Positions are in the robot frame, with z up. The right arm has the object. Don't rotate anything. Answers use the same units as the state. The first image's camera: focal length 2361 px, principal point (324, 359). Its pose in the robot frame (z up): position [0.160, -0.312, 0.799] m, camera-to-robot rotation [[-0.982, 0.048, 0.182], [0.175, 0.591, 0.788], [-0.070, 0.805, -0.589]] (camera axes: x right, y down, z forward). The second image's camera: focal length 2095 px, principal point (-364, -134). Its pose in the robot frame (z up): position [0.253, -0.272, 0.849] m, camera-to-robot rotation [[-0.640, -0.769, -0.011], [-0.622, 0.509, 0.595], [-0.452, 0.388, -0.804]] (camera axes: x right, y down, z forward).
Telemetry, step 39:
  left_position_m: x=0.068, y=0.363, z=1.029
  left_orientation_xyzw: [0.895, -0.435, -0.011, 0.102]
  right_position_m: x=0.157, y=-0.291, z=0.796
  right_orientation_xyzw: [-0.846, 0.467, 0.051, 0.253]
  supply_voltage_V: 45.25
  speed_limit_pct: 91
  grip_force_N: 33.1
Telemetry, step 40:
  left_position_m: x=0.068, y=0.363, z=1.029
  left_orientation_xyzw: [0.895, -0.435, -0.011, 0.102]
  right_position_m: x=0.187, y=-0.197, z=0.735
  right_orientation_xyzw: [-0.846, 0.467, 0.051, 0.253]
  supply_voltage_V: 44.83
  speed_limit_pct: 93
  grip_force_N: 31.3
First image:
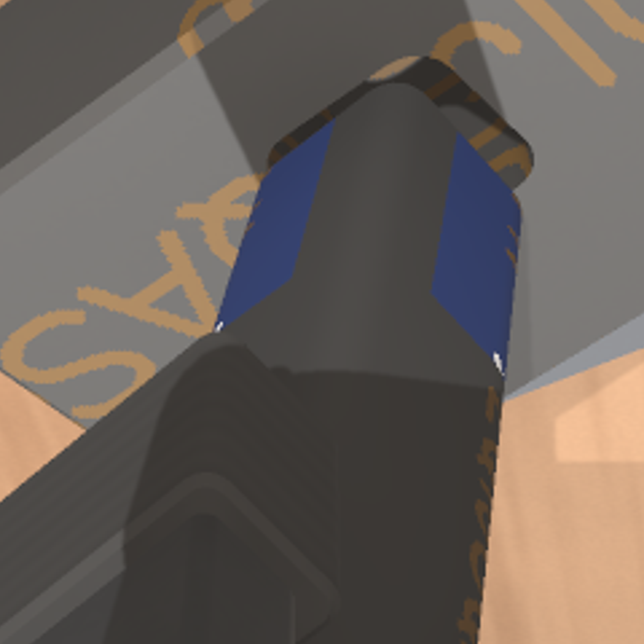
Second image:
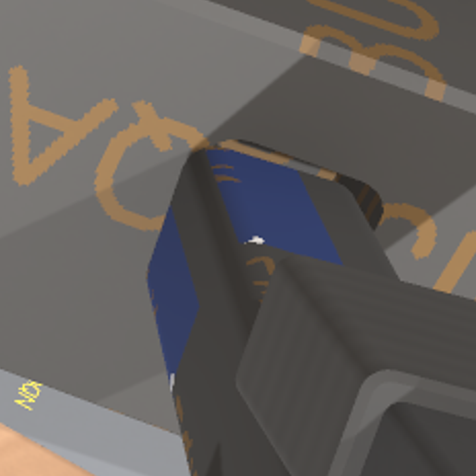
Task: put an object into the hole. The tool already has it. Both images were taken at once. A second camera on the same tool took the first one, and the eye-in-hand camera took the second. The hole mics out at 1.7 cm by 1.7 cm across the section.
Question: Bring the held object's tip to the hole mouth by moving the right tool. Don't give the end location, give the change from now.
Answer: x=-0.001, y=-0.001, z=-0.003
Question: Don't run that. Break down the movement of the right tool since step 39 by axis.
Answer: x=0.030, y=0.094, z=-0.061
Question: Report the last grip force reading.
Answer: 31.3 N
